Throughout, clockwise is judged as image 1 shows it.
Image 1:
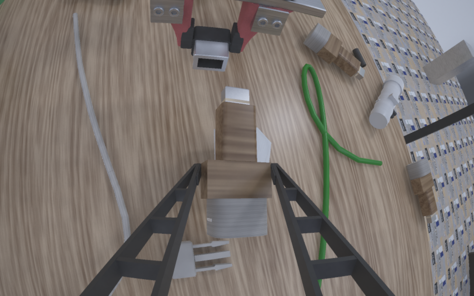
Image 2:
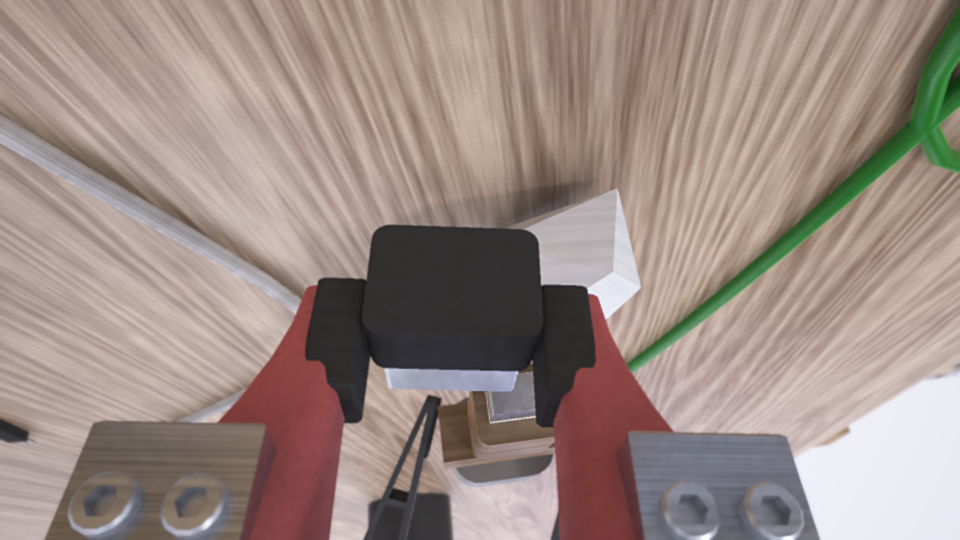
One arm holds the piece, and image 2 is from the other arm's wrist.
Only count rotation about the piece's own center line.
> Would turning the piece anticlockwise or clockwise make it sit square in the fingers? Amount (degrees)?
anticlockwise, 21°
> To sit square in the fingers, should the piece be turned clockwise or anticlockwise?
anticlockwise
